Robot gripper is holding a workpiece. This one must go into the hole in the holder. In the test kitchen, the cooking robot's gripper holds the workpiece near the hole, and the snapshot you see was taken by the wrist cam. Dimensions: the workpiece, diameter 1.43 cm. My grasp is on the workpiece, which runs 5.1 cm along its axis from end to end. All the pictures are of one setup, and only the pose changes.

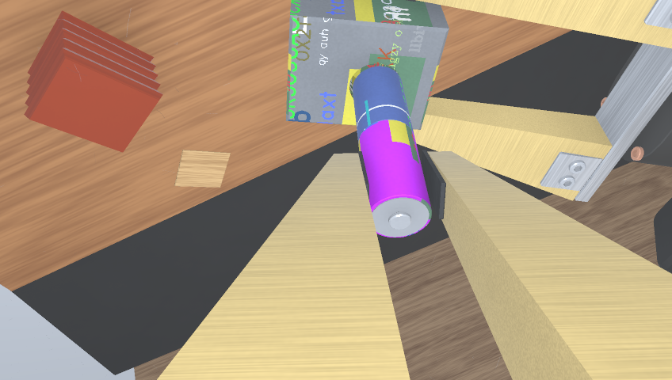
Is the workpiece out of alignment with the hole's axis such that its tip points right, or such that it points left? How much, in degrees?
left, 1 degree
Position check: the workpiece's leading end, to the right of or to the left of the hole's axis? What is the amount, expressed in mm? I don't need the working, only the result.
right, 1 mm
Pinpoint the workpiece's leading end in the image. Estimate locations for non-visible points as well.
(377, 87)
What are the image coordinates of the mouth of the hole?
(375, 86)
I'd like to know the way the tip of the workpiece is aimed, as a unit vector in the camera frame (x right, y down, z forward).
[-0.04, -0.72, 0.70]
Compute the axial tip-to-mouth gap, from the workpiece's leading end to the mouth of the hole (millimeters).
7 mm

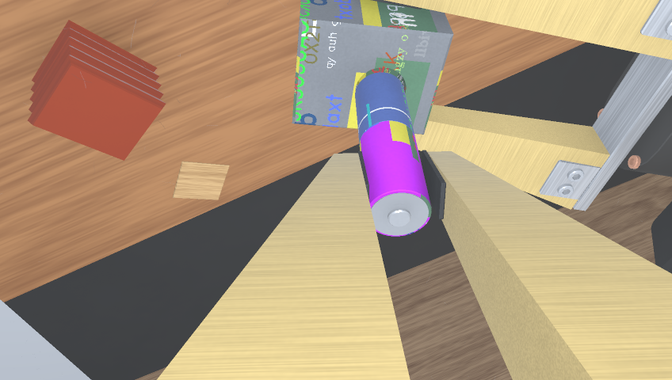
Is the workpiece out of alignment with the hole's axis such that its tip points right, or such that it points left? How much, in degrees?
0 degrees
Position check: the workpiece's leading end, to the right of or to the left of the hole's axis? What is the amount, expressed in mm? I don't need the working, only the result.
left, 1 mm
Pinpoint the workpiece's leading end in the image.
(379, 93)
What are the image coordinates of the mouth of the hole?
(380, 90)
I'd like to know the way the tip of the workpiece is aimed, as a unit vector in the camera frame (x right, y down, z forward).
[-0.02, -0.67, 0.74]
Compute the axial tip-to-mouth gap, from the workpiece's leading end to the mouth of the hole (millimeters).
9 mm

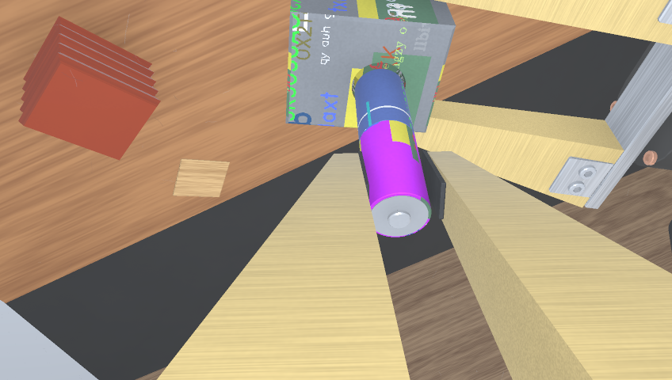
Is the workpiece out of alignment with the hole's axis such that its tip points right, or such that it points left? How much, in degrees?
0 degrees
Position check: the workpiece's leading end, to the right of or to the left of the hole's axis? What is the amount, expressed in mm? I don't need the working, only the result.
0 mm
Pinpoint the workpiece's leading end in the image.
(379, 89)
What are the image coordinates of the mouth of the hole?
(378, 86)
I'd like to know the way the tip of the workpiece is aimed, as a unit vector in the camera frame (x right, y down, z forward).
[-0.02, -0.70, 0.72]
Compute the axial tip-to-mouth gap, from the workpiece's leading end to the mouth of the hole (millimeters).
2 mm

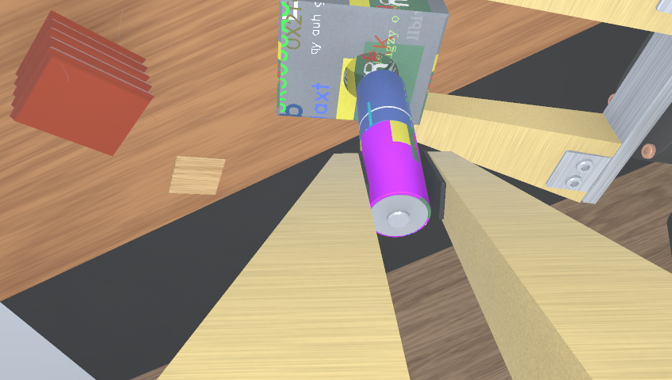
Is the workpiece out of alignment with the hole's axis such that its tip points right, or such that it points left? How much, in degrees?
right, 1 degree
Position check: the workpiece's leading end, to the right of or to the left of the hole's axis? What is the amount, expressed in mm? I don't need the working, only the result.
right, 2 mm
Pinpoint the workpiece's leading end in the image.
(380, 90)
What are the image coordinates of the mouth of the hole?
(370, 77)
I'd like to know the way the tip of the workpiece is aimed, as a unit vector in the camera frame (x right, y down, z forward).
[-0.01, -0.69, 0.72]
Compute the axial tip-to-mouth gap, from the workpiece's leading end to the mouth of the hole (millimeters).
1 mm

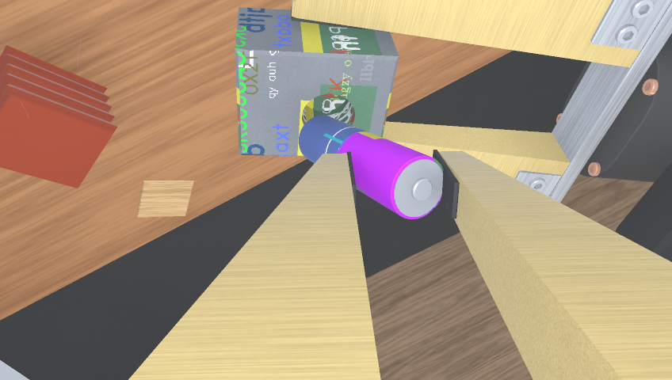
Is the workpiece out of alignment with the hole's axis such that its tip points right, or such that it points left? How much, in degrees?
left, 24 degrees
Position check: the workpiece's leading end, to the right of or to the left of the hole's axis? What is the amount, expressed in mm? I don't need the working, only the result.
left, 3 mm
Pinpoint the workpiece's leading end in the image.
(320, 138)
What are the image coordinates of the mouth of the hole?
(328, 116)
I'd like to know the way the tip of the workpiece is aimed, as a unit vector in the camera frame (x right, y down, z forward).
[-0.45, -0.30, 0.84]
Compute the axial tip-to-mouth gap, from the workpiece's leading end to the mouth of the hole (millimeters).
4 mm

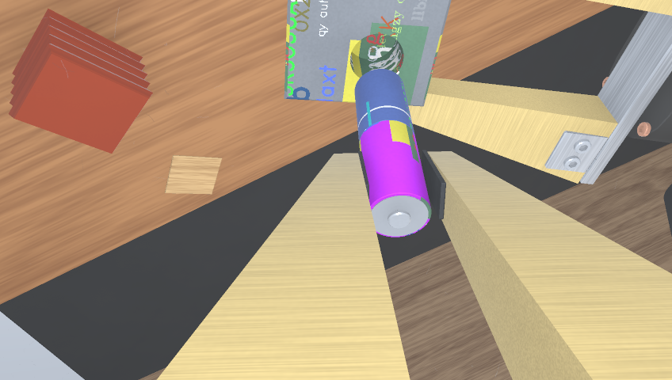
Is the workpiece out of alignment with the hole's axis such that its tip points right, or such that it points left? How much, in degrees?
right, 2 degrees
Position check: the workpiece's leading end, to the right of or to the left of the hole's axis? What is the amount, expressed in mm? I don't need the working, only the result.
left, 1 mm
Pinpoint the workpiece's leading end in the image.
(379, 89)
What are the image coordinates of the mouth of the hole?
(376, 58)
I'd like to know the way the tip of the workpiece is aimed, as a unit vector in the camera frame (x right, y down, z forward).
[-0.02, -0.70, 0.72]
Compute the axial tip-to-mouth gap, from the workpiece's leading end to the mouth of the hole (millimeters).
8 mm

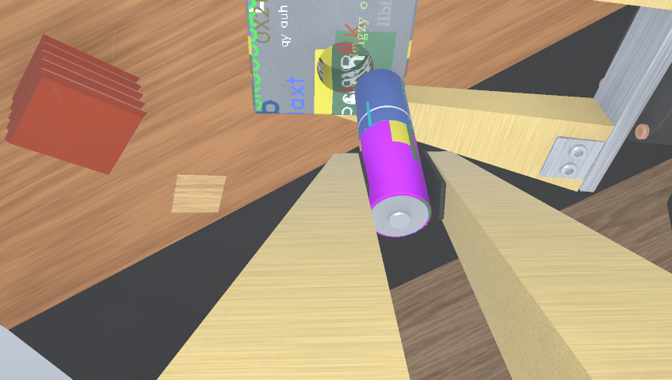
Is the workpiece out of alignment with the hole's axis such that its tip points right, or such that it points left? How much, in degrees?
right, 1 degree
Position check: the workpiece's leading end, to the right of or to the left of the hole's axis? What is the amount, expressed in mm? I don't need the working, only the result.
right, 9 mm
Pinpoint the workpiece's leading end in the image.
(379, 89)
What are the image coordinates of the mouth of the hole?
(345, 68)
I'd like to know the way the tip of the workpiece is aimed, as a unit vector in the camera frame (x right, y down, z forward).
[-0.02, -0.70, 0.72]
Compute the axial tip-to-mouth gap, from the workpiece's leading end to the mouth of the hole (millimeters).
0 mm

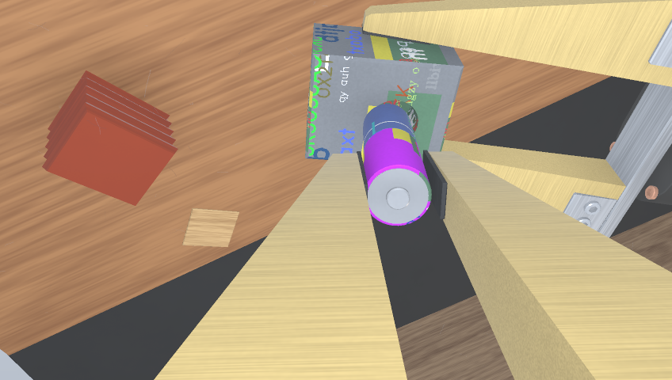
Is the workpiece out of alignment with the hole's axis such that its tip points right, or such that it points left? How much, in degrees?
right, 1 degree
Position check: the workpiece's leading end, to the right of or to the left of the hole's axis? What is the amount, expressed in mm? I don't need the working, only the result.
left, 2 mm
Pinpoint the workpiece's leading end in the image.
(386, 126)
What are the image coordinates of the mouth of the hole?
(393, 123)
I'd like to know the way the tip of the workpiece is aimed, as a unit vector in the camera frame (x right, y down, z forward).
[0.05, -0.41, 0.91]
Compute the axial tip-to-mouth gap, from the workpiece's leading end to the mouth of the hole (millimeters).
5 mm
